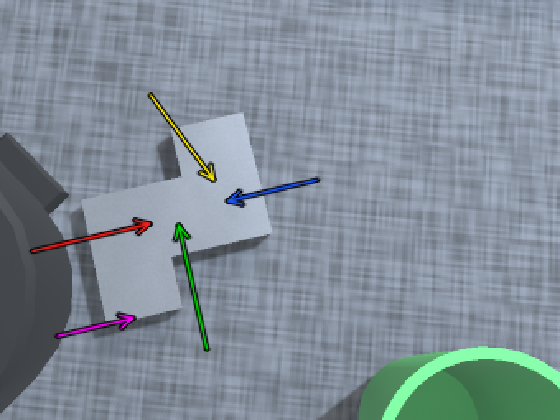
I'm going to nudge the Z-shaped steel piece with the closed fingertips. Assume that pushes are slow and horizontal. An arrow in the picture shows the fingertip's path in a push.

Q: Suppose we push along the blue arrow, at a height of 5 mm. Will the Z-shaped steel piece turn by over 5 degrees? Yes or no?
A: No
